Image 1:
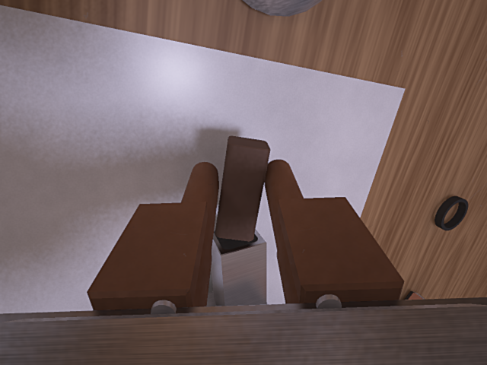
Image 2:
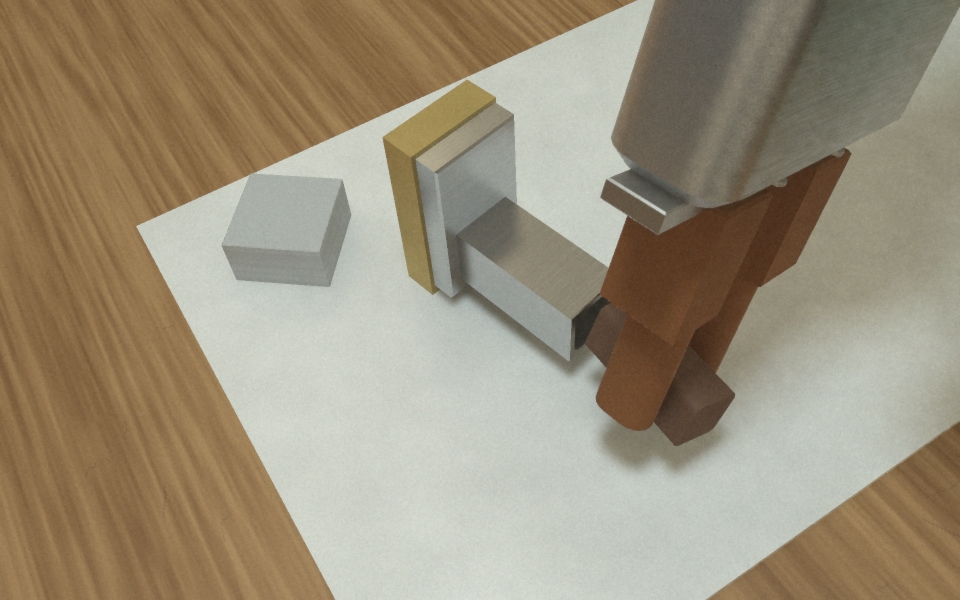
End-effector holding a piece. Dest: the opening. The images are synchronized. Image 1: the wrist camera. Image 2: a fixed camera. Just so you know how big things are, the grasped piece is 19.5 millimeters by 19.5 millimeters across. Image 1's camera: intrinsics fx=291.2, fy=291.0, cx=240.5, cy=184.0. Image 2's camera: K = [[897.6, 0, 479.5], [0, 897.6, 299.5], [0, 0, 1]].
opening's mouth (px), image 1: [235, 235]
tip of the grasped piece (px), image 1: [234, 230]
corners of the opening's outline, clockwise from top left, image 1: [212, 230], [245, 221], [260, 240], [223, 250]
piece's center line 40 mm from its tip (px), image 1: [246, 156]
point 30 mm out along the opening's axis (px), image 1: [232, 185]
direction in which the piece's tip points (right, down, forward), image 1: [-0.15, 0.93, 0.35]
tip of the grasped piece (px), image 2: [612, 319]
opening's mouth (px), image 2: [594, 319]
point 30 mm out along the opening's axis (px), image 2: [663, 369]
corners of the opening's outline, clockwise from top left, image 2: [575, 319], [615, 284], [611, 319], [573, 353]
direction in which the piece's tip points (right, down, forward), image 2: [-0.54, -0.66, 0.52]
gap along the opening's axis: 6.3 mm
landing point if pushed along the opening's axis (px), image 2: [598, 309]
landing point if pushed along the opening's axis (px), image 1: [234, 240]

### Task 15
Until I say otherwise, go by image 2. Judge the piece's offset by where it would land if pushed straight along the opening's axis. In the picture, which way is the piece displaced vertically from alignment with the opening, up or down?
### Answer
Up

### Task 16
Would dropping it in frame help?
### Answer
Yes

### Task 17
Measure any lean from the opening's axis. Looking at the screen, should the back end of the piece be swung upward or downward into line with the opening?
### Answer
upward

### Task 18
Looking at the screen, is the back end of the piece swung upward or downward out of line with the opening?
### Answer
downward

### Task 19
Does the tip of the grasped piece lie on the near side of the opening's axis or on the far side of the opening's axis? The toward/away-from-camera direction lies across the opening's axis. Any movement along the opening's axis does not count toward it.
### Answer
near side

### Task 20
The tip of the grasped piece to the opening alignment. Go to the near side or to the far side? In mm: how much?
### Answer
far side, 2.4 mm

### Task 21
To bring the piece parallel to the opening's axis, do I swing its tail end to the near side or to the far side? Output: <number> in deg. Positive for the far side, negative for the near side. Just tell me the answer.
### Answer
+5

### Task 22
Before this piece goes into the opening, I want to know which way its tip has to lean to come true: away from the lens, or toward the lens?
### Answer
Toward the lens

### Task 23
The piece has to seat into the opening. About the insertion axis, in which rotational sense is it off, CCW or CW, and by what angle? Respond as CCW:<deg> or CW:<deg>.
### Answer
CW:21

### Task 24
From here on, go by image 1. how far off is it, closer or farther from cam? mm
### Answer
closer, 4.3 mm

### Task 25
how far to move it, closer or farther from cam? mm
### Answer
farther, 4.3 mm
